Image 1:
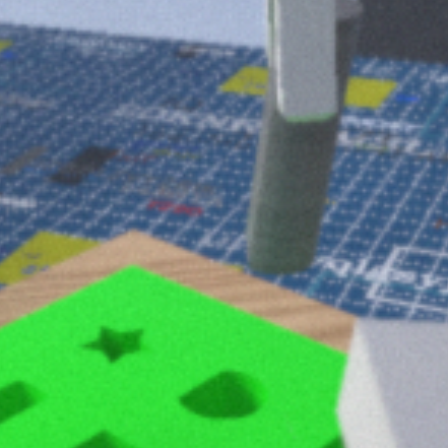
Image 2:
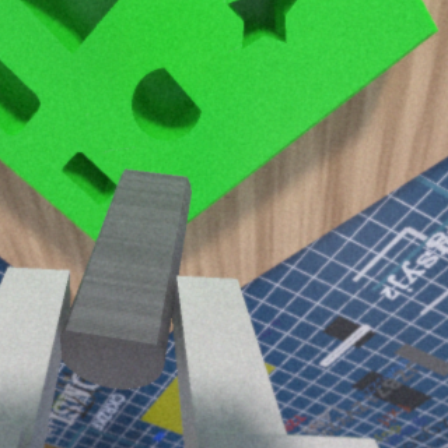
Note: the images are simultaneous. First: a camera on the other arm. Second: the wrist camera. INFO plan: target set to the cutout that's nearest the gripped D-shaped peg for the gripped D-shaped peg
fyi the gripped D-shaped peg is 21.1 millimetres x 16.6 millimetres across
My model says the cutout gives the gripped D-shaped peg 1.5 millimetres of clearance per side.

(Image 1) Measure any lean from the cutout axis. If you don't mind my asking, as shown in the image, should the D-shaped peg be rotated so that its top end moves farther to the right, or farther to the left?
Its top end should move 6° farther to the left.
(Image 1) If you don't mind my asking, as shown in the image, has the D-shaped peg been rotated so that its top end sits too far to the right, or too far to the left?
Its top end sits 6° too far to the right.
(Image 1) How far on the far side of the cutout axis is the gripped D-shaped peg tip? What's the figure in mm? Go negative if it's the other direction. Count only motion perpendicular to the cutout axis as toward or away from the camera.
-0.7
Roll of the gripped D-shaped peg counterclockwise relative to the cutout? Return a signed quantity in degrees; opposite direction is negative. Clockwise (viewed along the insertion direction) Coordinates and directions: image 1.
42
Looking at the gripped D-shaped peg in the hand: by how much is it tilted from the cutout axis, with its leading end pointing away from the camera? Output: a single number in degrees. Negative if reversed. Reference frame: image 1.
5
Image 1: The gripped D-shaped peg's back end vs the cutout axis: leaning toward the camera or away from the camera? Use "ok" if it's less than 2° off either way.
toward
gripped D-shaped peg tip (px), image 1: (271, 251)
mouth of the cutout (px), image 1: (222, 393)
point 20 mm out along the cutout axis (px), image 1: (223, 328)
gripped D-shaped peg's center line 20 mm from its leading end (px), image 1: (283, 177)
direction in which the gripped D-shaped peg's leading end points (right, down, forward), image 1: [-0.06, 0.80, 0.60]
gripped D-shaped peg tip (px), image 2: (154, 191)
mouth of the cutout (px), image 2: (166, 105)
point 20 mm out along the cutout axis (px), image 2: (165, 126)
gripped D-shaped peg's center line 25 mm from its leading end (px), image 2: (140, 244)
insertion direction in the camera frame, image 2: [0.08, -0.63, 0.77]
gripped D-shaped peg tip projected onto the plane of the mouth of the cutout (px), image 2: (160, 137)
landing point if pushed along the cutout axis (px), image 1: (265, 396)
